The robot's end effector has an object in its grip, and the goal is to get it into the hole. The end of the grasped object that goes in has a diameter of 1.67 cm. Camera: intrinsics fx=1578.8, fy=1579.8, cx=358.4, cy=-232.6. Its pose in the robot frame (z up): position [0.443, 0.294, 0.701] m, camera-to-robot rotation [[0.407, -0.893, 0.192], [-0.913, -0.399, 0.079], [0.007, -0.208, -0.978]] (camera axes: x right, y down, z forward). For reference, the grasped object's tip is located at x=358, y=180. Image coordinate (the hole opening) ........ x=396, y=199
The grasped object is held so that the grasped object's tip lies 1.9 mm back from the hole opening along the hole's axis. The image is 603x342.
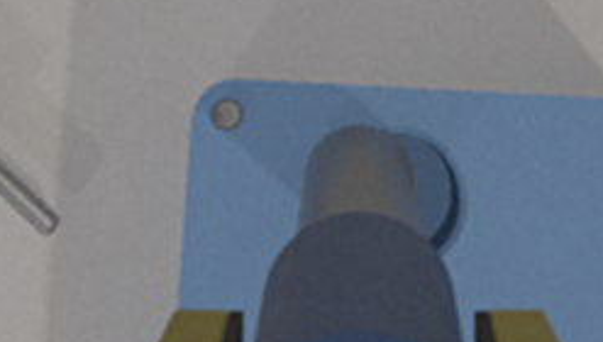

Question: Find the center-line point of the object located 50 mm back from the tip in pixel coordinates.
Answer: x=358, y=290

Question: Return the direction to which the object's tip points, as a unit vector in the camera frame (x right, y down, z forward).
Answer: [0.00, 0.00, 1.00]

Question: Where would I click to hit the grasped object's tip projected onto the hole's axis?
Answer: x=396, y=200

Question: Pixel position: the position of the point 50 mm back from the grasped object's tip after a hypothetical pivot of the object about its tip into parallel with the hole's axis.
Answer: x=361, y=200

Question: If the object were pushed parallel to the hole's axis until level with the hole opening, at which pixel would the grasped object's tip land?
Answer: x=358, y=179

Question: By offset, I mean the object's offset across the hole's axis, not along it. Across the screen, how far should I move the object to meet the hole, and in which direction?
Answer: 5.7 mm to the right

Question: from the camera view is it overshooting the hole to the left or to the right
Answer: to the left

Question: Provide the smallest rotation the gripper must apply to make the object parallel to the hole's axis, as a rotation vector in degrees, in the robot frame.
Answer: [-5, 11, 0]

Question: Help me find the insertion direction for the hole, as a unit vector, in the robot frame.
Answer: [0.00, 0.00, -1.00]

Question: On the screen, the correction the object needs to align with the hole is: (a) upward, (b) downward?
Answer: (b) downward

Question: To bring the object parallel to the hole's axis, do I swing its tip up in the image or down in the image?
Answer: down

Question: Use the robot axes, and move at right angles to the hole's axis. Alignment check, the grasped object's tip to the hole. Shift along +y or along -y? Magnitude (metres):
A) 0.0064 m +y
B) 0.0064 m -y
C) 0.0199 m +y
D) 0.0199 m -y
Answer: B
